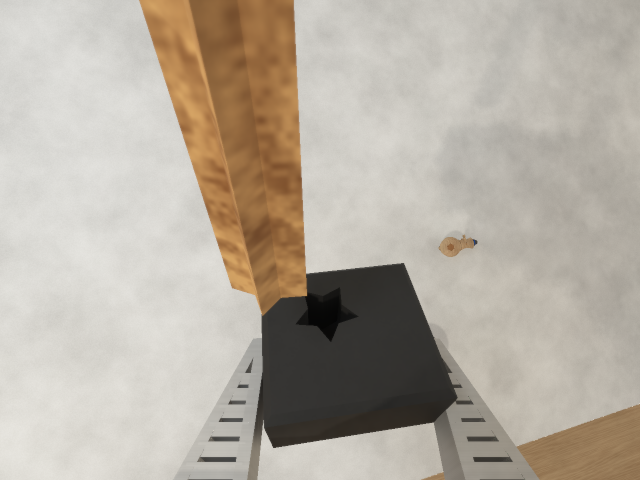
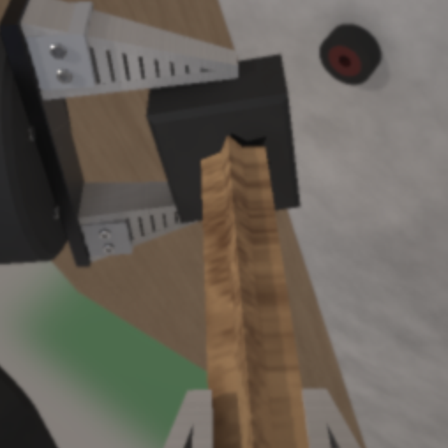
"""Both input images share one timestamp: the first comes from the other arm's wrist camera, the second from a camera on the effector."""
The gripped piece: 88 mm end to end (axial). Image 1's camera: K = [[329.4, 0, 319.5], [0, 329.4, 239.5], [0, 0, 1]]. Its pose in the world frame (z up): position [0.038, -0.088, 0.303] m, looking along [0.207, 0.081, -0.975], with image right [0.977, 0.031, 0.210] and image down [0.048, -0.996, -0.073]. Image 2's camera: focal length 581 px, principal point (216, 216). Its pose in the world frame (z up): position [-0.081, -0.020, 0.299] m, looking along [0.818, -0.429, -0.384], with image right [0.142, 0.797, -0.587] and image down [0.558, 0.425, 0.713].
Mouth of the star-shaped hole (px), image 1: (325, 311)
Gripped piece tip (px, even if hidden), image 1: (272, 284)
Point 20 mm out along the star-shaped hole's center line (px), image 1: (327, 269)
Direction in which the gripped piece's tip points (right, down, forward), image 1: [0.00, 0.69, 0.72]
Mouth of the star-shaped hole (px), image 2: (244, 154)
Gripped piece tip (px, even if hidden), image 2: (234, 159)
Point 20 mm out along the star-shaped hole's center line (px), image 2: (247, 197)
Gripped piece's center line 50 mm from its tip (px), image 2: (248, 305)
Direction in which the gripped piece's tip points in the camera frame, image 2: [-0.04, -0.71, 0.71]
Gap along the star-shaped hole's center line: 18.6 mm
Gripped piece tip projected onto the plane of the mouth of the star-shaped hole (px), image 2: (232, 120)
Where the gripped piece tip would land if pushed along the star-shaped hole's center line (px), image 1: (278, 322)

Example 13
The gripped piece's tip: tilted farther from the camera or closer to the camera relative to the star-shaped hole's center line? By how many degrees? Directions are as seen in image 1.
Closer, 1°

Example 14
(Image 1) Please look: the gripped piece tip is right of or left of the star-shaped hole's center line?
Left

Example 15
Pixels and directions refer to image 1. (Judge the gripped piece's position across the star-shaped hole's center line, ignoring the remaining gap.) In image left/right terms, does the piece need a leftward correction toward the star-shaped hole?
No

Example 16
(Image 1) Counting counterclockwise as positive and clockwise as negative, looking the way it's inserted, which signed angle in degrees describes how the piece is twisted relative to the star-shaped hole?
-15°

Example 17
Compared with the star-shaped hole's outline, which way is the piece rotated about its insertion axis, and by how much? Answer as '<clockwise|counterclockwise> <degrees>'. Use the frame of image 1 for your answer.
clockwise 15

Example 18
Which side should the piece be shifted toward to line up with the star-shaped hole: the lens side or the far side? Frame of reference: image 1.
the far side

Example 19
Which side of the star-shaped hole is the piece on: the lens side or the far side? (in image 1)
the lens side
